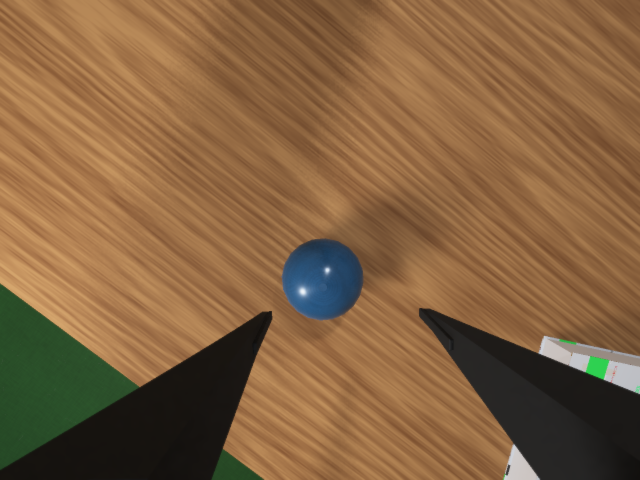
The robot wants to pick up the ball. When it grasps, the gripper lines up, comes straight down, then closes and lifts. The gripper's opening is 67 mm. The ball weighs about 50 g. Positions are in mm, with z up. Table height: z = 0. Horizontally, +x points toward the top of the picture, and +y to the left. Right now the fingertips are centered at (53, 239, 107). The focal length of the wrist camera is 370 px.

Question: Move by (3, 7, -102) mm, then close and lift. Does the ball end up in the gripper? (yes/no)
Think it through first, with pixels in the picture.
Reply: Open fingertips: (281, 269) and (372, 267)
Their height above the table: 4 mm
Way in: clear.
The fingers overlap it by 50 mm from their tips.
Width at the pads: 53 mm
Once gripped, the pads press on it head-on.
Weight: about 50 g
Center of mass: (322, 278), 3 mm horizontally from the middle of where it's gripped
The pads can hold that.
Answer: yes
